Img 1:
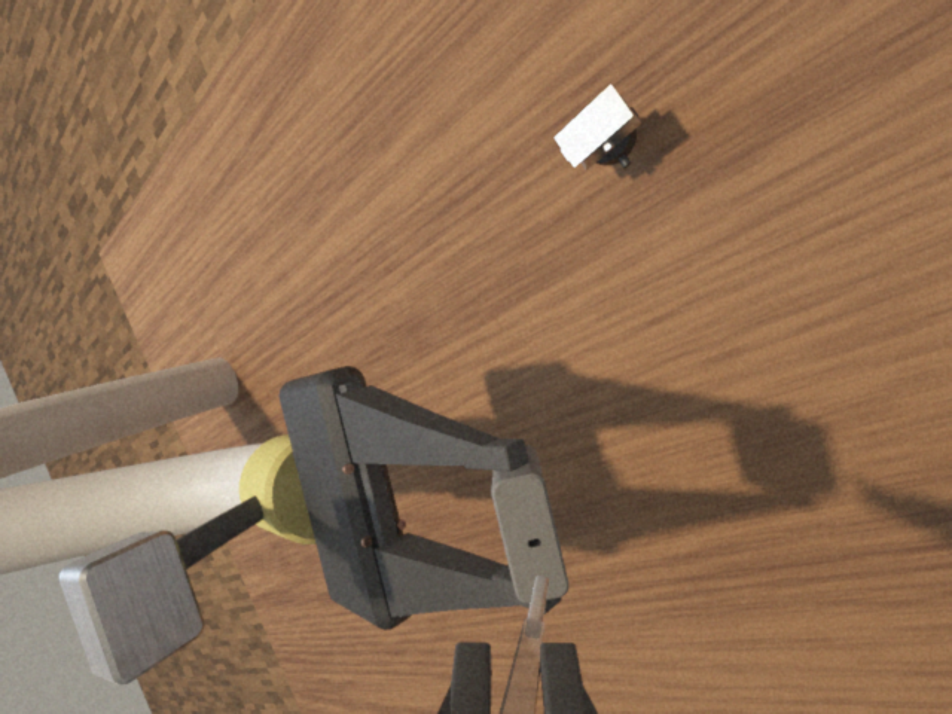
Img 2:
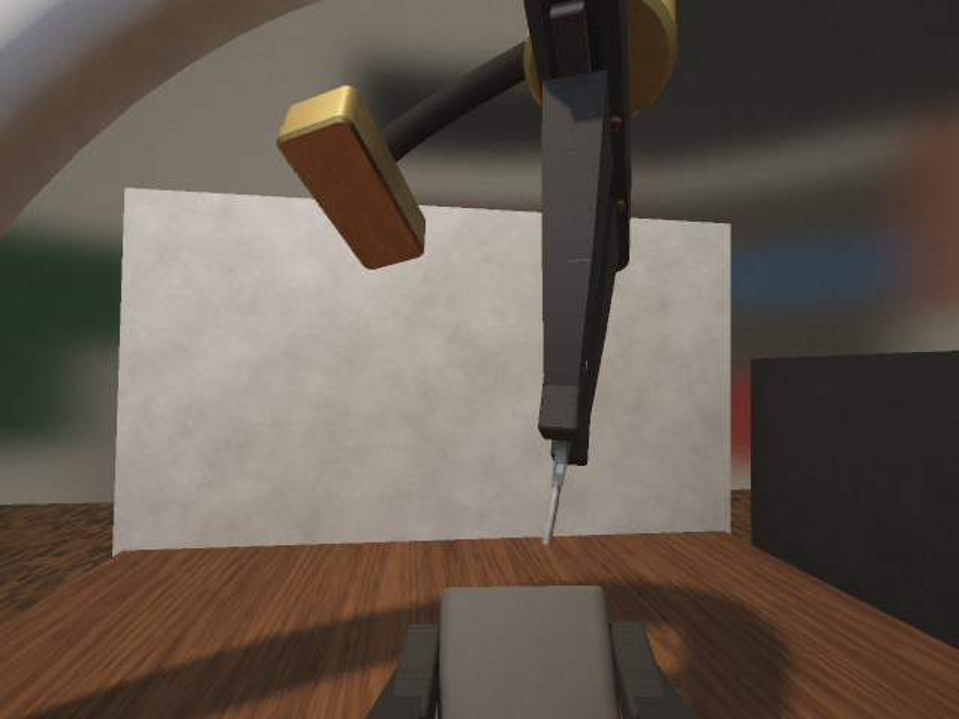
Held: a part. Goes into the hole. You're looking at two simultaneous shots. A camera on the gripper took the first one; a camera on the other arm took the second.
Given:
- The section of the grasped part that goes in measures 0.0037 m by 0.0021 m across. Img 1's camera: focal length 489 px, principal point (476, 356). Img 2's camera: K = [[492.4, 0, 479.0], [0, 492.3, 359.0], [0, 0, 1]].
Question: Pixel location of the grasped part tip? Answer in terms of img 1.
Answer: (542, 579)
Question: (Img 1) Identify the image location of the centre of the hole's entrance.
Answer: (534, 543)
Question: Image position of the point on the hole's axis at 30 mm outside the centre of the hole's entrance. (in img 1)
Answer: (542, 599)
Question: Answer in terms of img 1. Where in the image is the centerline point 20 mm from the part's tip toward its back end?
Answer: (530, 644)
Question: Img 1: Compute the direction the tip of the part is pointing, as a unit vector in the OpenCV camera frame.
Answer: [0.26, -0.33, 0.91]
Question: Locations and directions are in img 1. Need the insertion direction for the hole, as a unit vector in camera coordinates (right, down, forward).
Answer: [0.06, -0.04, 1.00]
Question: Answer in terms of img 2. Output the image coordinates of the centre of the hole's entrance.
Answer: (526, 590)
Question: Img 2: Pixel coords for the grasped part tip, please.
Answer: (546, 544)
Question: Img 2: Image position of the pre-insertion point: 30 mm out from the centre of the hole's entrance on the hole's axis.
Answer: (520, 466)
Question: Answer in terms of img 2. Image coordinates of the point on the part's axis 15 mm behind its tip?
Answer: (557, 483)
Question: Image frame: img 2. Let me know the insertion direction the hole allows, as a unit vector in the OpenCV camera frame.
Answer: [0.00, 0.86, -0.51]
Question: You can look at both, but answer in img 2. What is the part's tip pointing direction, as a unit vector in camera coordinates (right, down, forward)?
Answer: [-0.21, 0.95, -0.23]
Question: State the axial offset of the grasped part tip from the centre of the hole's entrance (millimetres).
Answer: 10.3
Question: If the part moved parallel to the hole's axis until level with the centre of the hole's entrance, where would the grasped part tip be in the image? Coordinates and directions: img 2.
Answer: (549, 590)
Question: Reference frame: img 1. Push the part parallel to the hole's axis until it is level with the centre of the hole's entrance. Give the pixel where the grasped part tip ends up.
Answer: (539, 561)
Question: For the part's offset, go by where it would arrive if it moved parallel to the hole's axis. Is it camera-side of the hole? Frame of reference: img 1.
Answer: No.
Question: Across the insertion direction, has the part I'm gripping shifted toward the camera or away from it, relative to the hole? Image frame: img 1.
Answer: It has shifted away from the camera.
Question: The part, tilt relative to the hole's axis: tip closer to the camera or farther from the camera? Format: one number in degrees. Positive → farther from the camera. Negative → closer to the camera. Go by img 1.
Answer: -16
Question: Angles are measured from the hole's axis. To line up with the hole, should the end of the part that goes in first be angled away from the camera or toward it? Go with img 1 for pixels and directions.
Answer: away
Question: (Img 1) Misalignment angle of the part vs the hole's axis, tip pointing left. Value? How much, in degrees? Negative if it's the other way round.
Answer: -14
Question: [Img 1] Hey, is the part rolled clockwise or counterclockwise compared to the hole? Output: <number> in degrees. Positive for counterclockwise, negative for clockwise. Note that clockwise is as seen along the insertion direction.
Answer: -12
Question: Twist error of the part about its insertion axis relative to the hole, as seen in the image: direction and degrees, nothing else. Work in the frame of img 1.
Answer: clockwise 12°
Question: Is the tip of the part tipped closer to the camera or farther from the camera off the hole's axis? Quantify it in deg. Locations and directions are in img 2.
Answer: 16° farther
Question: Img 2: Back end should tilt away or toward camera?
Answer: away
